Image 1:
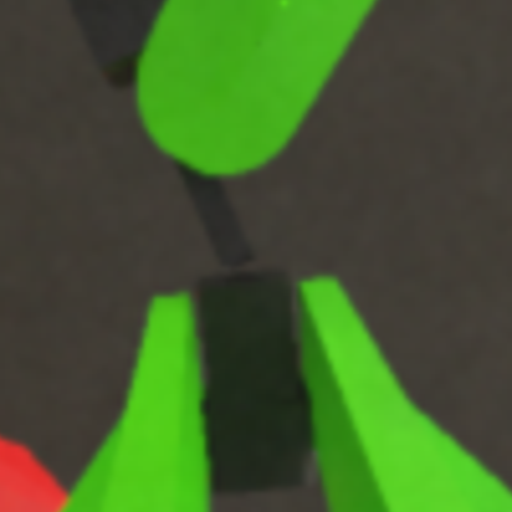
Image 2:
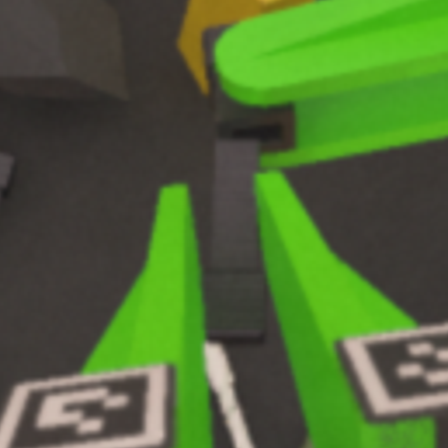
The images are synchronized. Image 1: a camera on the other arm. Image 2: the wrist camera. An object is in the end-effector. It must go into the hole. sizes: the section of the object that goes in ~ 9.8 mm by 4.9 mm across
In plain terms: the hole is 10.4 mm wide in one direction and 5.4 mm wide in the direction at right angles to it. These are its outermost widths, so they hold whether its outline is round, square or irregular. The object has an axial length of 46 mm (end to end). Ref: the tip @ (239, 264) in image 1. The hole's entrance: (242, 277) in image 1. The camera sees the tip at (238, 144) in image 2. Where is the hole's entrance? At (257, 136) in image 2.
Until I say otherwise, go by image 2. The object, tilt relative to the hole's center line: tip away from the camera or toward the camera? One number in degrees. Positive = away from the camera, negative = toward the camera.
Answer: -18

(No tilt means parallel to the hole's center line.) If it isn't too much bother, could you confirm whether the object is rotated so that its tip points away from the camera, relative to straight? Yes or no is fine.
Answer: No

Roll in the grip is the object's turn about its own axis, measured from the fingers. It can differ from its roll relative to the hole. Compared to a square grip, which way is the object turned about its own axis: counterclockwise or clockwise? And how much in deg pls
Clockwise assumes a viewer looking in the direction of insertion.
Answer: counterclockwise, 2°

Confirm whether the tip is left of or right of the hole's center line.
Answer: left

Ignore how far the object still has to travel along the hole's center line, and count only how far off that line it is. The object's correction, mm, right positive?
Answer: 4.7 mm

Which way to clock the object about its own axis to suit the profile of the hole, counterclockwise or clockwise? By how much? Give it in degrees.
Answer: counterclockwise, 1°

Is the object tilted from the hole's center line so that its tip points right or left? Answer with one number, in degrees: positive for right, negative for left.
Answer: 8
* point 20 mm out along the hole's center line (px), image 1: (227, 133)
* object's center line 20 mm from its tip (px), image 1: (183, 137)
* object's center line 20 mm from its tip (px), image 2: (235, 228)
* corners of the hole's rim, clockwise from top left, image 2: (234, 130), (279, 124), (280, 141), (236, 147)
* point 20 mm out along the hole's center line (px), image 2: (267, 204)
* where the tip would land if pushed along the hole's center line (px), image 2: (237, 139)
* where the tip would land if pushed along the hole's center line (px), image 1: (240, 274)

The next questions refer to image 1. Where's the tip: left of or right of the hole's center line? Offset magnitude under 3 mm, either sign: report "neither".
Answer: neither
